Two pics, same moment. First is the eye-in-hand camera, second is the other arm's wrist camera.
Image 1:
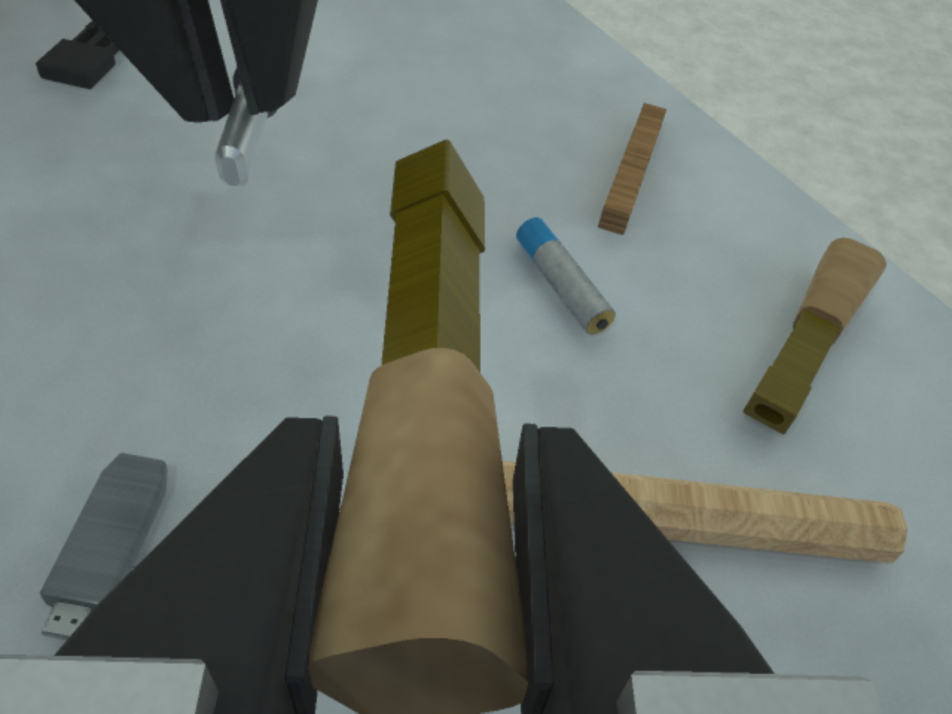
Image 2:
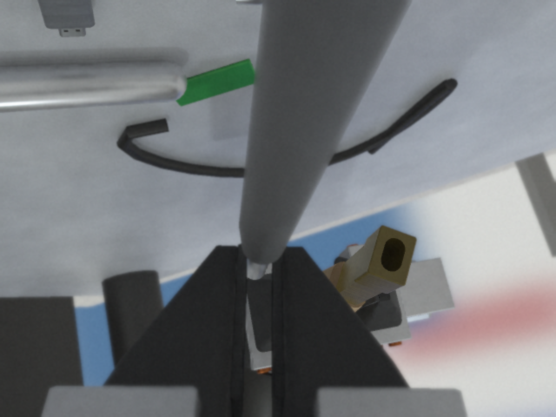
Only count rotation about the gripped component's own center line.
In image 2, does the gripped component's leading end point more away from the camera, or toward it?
Toward
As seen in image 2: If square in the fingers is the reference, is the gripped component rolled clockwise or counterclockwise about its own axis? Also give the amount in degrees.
30° clockwise
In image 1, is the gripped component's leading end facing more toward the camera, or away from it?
Away
